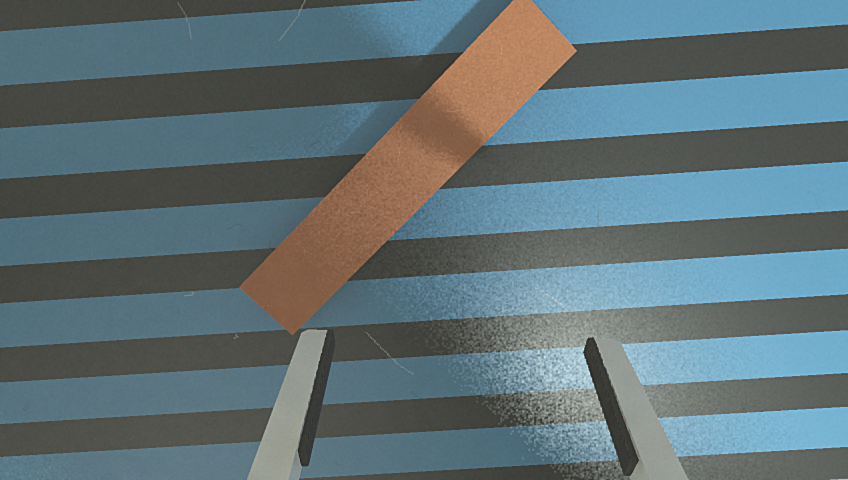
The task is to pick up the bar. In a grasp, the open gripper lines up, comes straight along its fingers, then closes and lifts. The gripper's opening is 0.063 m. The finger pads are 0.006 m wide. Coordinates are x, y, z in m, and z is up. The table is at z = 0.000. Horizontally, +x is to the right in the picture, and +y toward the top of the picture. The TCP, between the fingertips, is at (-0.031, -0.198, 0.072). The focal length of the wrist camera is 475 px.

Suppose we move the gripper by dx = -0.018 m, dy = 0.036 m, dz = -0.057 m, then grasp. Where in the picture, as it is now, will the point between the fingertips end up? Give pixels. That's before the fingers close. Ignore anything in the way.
(398, 182)

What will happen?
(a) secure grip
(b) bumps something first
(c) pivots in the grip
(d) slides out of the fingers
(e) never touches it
e

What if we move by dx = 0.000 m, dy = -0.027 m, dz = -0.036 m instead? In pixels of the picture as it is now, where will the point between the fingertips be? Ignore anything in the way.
(451, 375)

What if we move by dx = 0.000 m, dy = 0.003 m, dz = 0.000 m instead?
(461, 328)

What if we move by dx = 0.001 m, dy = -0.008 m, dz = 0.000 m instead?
(463, 368)

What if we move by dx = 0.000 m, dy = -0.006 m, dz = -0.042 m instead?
(451, 309)

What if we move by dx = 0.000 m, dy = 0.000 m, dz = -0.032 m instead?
(452, 301)
